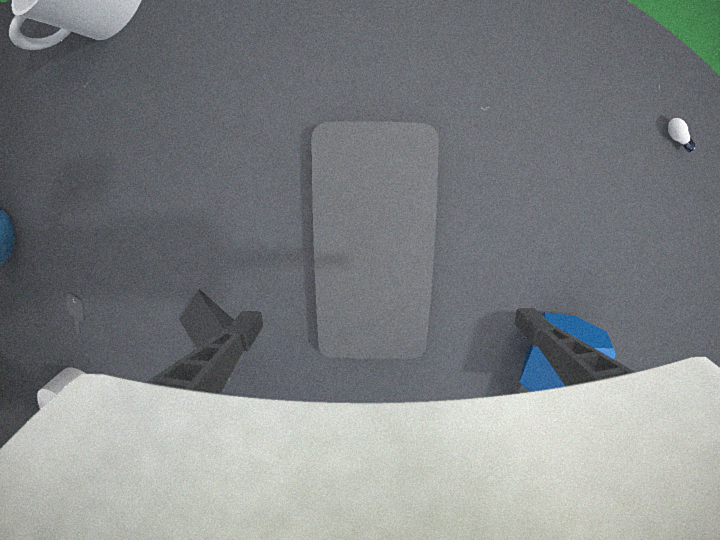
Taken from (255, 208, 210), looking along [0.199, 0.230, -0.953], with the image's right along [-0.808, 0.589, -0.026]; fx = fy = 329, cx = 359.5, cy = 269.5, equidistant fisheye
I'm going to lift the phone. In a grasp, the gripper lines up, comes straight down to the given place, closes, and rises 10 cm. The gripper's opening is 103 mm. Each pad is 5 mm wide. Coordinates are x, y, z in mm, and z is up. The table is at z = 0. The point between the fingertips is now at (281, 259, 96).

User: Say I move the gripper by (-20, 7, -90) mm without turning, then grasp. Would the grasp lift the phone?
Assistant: No.

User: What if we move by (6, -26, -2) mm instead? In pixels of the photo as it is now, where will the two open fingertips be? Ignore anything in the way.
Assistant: (213, 275) and (472, 273)

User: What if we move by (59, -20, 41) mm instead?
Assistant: (107, 396) and (371, 429)

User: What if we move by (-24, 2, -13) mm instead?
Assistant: (315, 279) and (547, 277)

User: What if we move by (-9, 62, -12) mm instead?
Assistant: (370, 392) and (559, 378)

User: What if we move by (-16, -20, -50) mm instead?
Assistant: (288, 232) and (484, 231)

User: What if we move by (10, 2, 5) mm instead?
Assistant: (245, 340) and (500, 338)

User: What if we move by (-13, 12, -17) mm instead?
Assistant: (311, 307) and (531, 303)

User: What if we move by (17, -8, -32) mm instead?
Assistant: (248, 296) and (454, 295)
